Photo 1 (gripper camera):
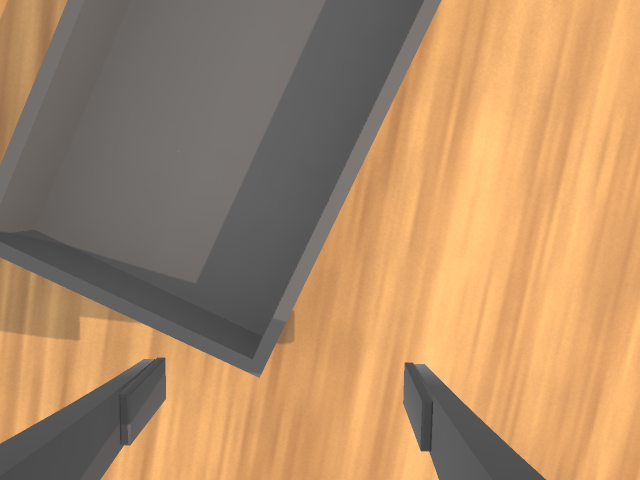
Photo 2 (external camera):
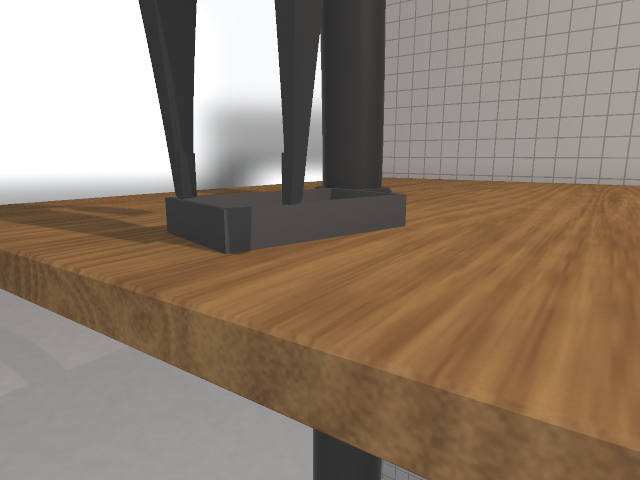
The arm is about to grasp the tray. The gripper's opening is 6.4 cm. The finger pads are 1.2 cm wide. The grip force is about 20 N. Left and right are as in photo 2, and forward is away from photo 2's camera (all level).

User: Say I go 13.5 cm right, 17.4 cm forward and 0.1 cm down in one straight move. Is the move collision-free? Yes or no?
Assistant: Yes
